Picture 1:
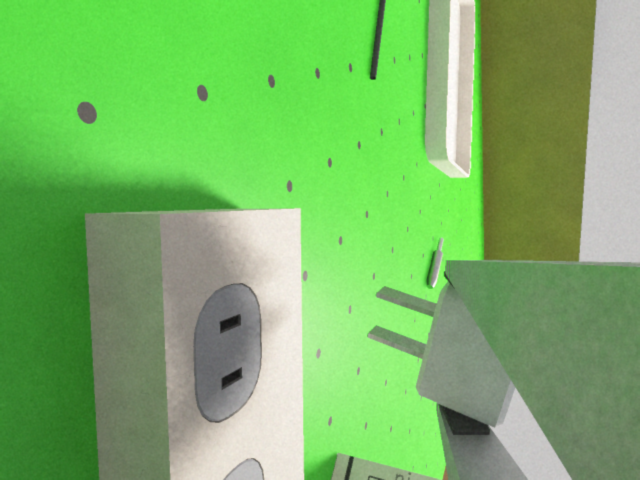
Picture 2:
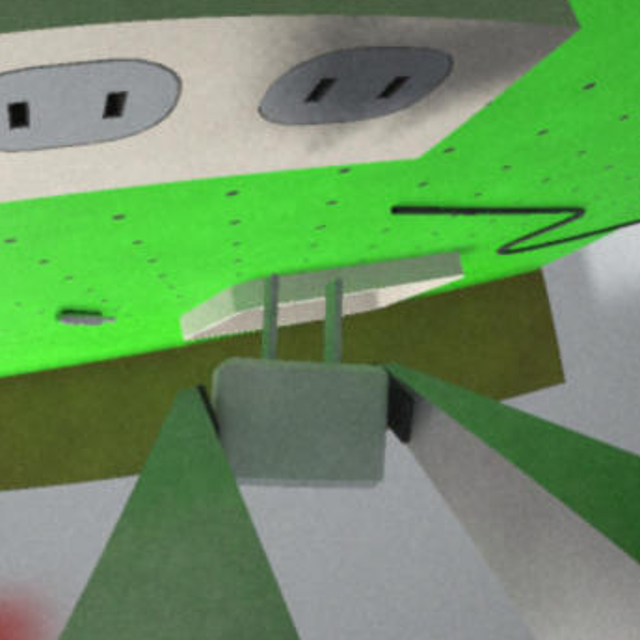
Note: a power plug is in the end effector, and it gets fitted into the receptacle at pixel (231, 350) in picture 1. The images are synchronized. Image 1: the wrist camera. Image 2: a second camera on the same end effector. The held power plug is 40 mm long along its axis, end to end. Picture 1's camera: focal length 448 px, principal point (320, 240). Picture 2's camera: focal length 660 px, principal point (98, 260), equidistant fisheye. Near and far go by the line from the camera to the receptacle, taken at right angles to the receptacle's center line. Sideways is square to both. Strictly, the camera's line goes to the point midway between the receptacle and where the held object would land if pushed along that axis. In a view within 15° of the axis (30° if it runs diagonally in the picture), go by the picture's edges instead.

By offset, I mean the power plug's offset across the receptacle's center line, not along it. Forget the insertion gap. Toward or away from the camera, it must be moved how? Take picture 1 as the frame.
Toward the camera
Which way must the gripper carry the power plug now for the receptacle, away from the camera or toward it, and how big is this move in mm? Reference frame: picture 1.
Toward the camera, 37.7 mm.
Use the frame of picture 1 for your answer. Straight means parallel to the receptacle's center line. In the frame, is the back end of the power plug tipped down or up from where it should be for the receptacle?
down
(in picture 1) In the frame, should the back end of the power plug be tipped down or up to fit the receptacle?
up
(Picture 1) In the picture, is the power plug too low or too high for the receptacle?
It's too high in the picture.
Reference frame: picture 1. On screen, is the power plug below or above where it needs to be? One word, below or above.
above
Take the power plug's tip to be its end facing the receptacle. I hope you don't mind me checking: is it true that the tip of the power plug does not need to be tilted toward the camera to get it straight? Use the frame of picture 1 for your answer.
Yes
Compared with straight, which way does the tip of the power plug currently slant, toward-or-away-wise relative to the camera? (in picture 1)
Toward the camera
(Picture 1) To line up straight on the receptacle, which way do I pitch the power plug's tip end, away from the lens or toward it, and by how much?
Away from the lens, 4°
